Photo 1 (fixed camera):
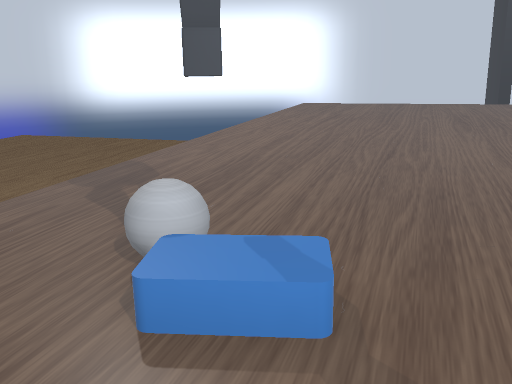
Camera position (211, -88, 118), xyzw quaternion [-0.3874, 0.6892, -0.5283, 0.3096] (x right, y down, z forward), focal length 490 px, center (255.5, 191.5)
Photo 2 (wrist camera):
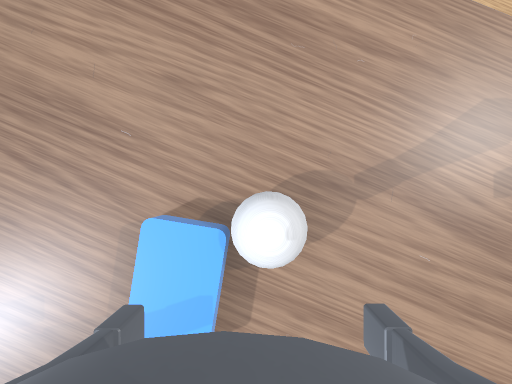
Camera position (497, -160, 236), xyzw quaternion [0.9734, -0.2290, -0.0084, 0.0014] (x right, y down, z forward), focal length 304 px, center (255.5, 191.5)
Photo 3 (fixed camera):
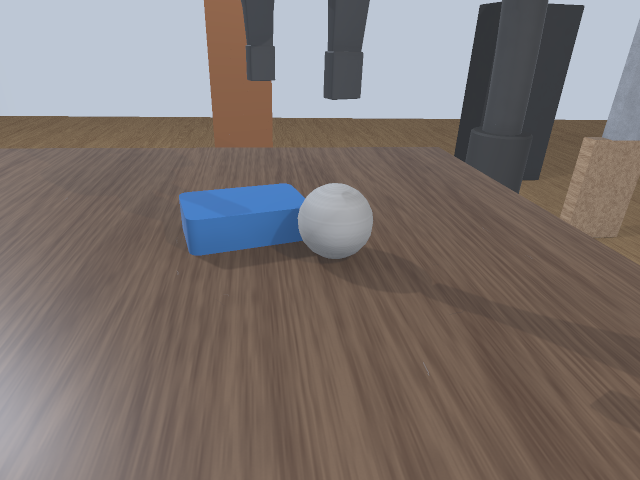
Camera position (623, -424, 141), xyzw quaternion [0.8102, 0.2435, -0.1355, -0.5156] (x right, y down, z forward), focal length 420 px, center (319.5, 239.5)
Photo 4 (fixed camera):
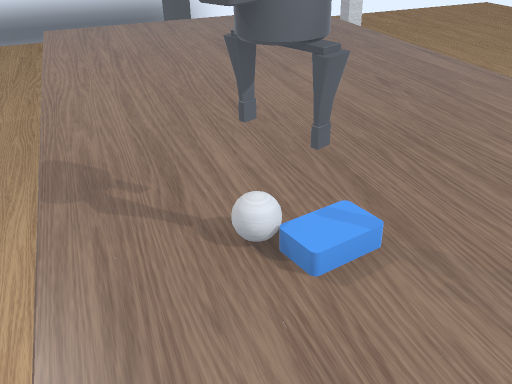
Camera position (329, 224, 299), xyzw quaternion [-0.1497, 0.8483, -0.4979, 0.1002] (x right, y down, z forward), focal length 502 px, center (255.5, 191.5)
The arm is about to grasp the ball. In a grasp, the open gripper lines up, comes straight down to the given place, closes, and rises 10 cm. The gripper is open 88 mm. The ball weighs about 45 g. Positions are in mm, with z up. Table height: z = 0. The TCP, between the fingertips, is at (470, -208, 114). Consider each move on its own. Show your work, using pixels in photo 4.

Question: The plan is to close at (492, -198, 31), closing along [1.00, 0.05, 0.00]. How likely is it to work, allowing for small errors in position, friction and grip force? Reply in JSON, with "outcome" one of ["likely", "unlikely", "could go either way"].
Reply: Open fingertips: (219, 200) and (299, 212)
Their height above the table: 31 mm
Way in: clear.
The fingers overlap it by 21 mm from their tips.
Width at the pads: 50 mm
Once gripped, the pads press on it about 15° from head-on.
Weight: about 45 g
Center of mass: (256, 216), 11 mm horizontally from the middle of where it's gripped
The pads can hold that.
Answer: {"outcome": "likely"}

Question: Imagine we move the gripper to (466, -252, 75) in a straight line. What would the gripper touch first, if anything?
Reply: Path of the gripper's tip: (281, 131) to (298, 151)
Height above the table: 114 mm to 75 mm
Nothing is in the way.
Answer: Nothing
